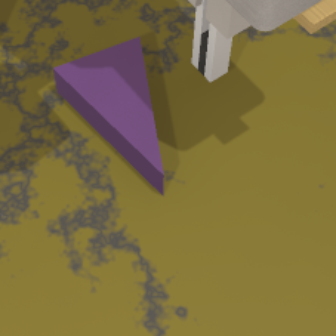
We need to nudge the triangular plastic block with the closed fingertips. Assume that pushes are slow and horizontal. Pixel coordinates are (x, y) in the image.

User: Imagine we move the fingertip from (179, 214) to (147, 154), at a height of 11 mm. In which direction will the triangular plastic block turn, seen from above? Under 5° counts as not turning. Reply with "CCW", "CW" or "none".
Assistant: none
